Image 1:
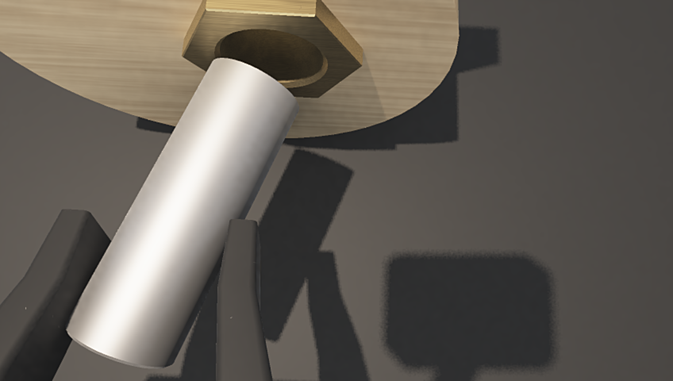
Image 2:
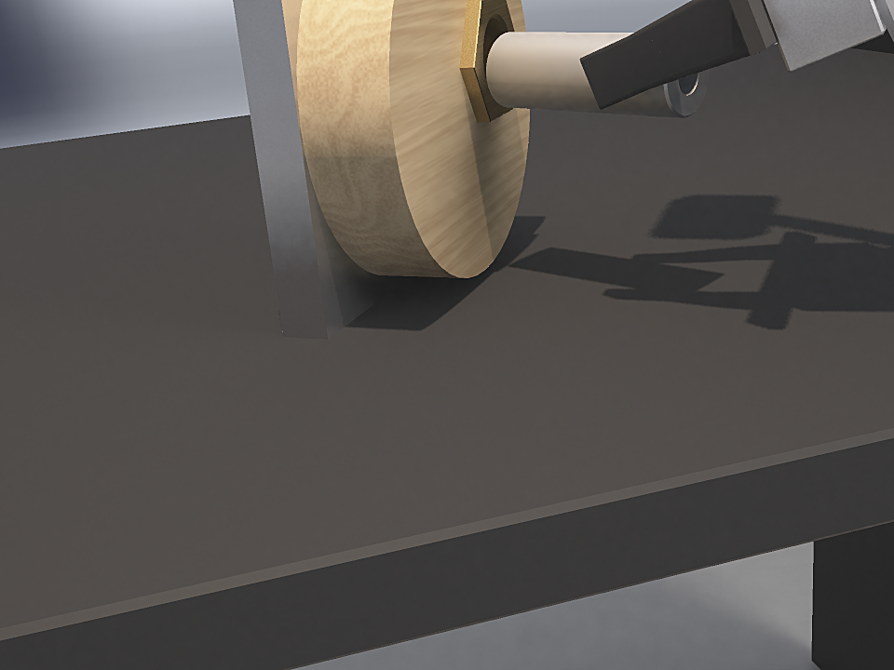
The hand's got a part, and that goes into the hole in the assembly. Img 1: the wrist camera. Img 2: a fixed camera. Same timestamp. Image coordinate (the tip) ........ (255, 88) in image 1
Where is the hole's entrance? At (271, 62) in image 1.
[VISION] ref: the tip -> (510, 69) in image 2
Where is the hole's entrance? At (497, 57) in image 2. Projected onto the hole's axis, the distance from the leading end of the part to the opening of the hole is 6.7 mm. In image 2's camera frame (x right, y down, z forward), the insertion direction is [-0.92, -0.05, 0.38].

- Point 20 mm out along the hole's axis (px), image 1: (266, 123)
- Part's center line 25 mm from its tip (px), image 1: (218, 159)
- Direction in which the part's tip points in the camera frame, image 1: [0.40, -0.89, 0.21]
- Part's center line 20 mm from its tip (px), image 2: (549, 71)
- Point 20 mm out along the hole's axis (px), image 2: (545, 54)
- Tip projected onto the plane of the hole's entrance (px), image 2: (494, 70)
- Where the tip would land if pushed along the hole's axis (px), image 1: (257, 68)
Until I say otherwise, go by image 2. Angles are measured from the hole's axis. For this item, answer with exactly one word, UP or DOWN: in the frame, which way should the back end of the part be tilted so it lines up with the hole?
UP
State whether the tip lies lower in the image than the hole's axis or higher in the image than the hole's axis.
Lower
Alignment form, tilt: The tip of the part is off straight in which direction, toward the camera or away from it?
The tip is off straight by 21° away from the camera.
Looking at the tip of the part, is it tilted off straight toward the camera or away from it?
Away
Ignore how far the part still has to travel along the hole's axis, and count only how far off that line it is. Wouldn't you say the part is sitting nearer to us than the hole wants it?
Yes
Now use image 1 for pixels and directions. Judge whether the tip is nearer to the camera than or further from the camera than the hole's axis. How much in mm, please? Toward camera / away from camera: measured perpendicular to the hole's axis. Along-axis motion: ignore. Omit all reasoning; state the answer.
Further, 5.5 mm
